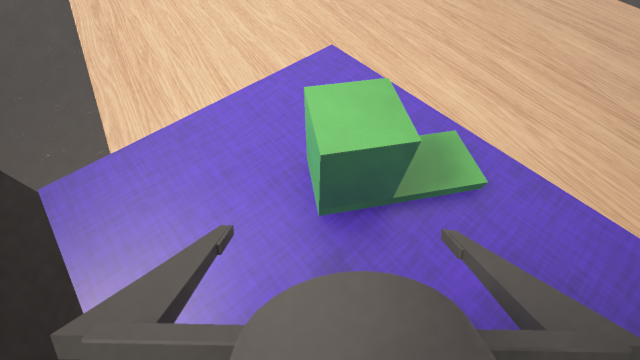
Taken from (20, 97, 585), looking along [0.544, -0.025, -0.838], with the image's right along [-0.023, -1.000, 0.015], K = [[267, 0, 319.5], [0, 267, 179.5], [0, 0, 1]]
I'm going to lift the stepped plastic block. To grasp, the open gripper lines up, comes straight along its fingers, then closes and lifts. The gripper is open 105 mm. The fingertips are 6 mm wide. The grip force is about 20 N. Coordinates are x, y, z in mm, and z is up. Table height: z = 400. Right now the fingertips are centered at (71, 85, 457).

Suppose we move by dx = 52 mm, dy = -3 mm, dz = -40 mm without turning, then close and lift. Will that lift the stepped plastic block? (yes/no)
yes
